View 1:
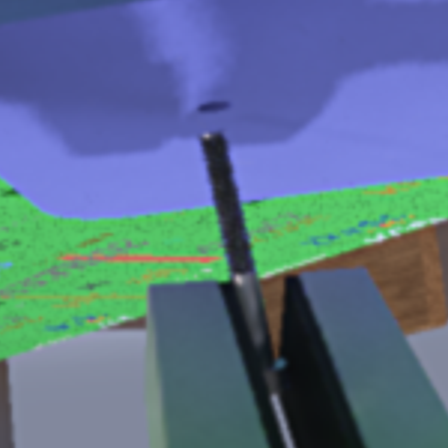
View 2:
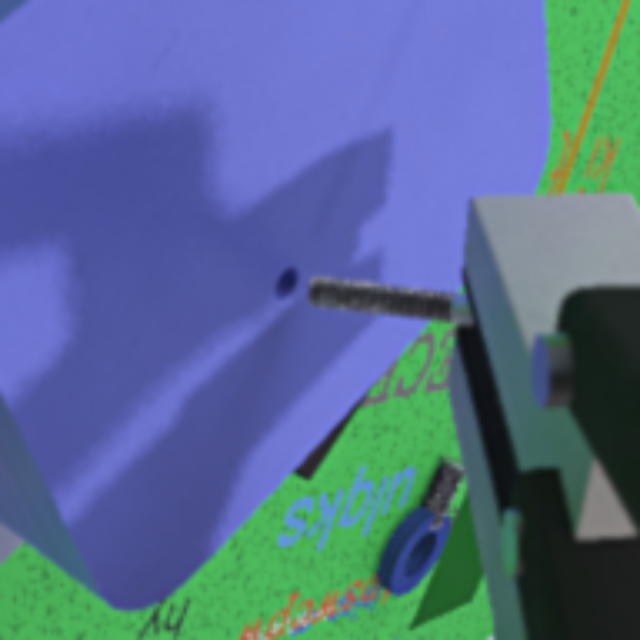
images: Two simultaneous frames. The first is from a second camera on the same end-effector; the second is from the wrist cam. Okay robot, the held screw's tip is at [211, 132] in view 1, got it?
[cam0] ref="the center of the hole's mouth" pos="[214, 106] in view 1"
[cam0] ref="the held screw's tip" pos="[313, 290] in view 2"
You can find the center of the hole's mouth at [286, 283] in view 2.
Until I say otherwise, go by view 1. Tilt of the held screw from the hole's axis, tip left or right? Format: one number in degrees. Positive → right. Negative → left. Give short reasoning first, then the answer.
Tip at [211, 132]
20 mm back along its center line: [255, 331]
If it were straight, that would be at [234, 338]
The difference has a component of 22.0 px right
At about 10.31 px/mm, that's 22.0 / 10.31 = 2.1 mm
Its rear end leans asin(2.1 / 20) = 6° that way, so its tip points left
Answer: -6
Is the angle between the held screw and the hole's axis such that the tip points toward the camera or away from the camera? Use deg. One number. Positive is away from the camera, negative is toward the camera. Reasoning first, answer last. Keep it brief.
If it were straight, the held screw would be seen about 75° from end-on
It's seen about 94° from end-on
Its rear end leans 94 - 75 = 19° away from the camera, so its tip points toward the camera
Answer: -19
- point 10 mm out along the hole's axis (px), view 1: [227, 208]
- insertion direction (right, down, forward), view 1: [-0.07, -0.99, 0.16]
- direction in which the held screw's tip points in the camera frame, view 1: [-0.25, -0.96, -0.14]
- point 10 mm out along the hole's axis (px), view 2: [369, 328]
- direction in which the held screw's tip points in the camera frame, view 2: [-0.87, -0.11, 0.48]
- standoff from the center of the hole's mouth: 2.2 mm
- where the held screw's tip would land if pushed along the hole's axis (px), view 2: [295, 281]
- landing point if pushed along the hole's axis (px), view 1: [208, 110]
